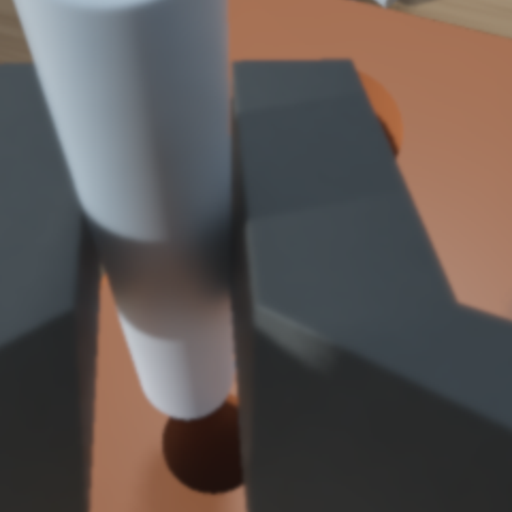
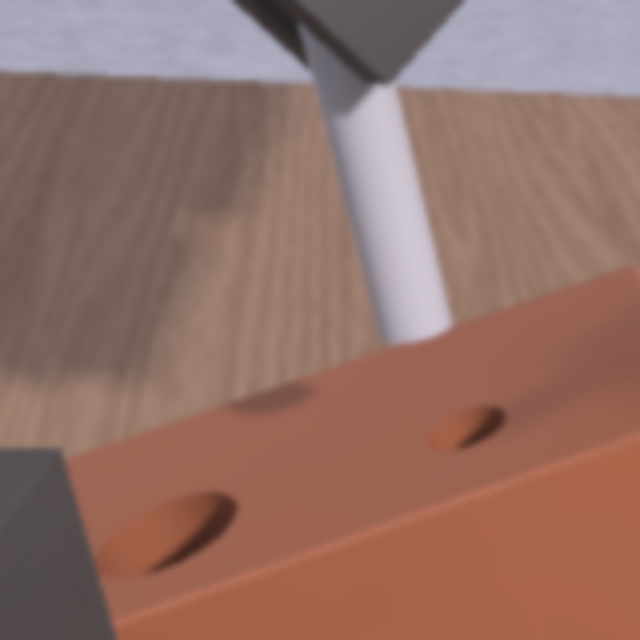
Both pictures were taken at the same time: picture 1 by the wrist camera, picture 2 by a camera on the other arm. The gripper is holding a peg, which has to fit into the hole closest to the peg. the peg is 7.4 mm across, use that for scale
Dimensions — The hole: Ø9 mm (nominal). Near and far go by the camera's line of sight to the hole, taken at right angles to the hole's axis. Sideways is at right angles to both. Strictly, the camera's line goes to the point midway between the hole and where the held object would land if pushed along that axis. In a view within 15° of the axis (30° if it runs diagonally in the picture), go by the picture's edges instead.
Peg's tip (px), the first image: [187, 370]
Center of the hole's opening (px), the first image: [213, 441]
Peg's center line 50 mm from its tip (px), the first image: [148, 142]
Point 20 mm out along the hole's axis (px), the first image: [199, 354]
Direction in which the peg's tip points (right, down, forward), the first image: [0.05, 0.41, 0.91]
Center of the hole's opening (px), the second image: [466, 428]
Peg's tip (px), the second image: [415, 330]
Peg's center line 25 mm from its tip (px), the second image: [356, 89]
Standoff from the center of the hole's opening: 13.3 mm
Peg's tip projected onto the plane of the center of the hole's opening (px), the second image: [460, 437]
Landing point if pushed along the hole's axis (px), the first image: [197, 426]

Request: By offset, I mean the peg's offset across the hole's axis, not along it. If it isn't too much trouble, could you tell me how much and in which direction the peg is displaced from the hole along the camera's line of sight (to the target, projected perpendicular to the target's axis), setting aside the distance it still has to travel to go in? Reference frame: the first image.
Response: 1.6 mm away from the camera

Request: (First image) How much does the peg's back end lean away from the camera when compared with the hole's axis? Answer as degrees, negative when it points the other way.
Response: -9
